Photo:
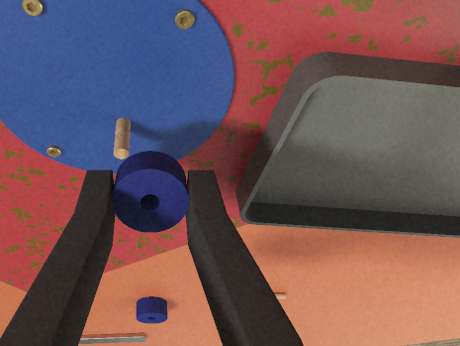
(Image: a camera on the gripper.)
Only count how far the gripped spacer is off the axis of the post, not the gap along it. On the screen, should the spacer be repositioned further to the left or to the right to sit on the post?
It should be repositioned further to the left.
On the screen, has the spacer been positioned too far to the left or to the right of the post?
It has been positioned too far to the right.
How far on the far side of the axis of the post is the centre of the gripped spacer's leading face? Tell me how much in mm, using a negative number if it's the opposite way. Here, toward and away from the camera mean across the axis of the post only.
-0.8
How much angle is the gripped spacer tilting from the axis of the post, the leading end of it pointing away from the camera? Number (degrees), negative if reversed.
19
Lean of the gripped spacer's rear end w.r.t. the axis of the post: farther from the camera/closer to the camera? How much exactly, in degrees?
19° closer
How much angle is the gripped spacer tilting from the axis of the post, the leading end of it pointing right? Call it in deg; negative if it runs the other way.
2
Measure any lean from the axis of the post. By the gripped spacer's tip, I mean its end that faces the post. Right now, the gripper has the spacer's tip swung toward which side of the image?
Right
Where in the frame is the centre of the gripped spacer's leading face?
(150, 181)
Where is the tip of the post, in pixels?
(121, 153)
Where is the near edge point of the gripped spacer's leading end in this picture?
(153, 150)
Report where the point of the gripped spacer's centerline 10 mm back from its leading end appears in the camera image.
(150, 196)
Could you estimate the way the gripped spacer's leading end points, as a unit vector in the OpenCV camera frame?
[0.02, -0.48, 0.88]
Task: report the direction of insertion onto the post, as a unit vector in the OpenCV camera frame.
[0.00, -0.74, 0.67]
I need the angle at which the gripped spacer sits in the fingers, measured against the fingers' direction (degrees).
16
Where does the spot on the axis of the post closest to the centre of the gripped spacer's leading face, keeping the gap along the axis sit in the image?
(119, 182)
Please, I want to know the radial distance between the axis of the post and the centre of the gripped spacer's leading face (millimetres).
12.6
